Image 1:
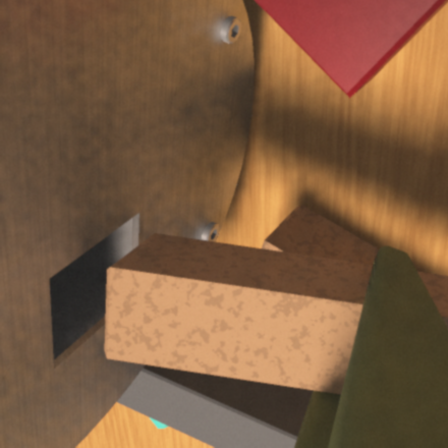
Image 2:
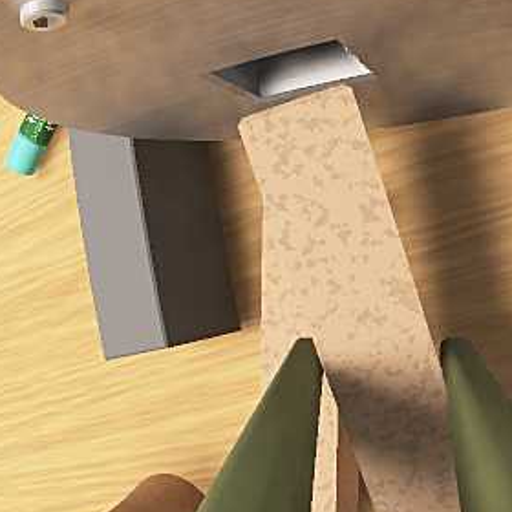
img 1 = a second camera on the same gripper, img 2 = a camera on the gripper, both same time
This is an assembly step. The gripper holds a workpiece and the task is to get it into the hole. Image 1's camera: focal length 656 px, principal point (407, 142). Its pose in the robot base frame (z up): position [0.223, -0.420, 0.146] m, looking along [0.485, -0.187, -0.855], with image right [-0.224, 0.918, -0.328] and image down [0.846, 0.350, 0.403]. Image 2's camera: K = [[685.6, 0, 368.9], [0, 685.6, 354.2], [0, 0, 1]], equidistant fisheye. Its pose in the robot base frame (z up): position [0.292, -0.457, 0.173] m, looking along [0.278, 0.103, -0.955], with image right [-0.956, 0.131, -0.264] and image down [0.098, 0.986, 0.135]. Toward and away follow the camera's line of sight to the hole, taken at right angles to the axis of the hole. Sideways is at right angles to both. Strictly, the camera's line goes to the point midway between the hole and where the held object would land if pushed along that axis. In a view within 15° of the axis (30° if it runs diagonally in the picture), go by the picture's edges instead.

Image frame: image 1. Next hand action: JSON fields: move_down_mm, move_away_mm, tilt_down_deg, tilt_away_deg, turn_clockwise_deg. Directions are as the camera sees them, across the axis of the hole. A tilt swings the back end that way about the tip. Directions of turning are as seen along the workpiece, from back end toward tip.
{"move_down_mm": 1.9, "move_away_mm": -3.3, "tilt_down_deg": 15, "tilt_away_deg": -3, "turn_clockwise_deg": -16}

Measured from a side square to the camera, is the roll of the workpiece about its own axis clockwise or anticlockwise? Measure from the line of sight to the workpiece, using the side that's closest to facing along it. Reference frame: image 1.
anticlockwise
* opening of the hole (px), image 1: (98, 288)
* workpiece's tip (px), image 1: (126, 291)
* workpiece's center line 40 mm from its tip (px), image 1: (307, 318)
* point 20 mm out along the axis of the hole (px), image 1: (178, 326)
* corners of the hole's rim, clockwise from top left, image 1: (53, 279), (136, 218), (133, 295), (57, 362)
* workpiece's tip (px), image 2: (295, 104)
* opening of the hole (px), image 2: (292, 75)
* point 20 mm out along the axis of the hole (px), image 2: (305, 182)
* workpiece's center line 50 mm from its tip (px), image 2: (378, 352)
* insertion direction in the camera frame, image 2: [-0.13, -0.99, -0.10]
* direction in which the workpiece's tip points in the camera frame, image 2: [-0.31, -0.91, -0.29]
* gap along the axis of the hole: 4.4 mm
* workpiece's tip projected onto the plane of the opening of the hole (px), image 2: (292, 81)
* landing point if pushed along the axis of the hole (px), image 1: (109, 283)

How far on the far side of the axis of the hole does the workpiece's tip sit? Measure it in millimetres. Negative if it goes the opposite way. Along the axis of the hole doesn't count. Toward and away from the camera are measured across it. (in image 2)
3.8

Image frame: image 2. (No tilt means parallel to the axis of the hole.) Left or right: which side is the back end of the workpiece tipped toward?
Right

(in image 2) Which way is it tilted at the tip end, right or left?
left
